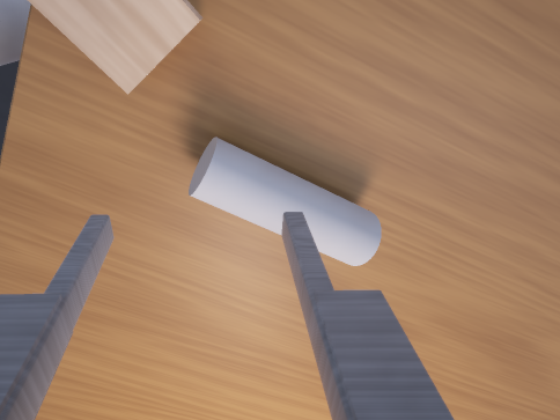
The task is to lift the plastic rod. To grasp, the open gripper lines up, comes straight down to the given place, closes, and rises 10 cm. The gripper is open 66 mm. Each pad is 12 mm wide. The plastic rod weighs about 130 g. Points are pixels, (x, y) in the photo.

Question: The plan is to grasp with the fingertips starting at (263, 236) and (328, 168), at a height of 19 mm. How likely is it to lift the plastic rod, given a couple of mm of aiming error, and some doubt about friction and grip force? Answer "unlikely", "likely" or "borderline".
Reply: likely
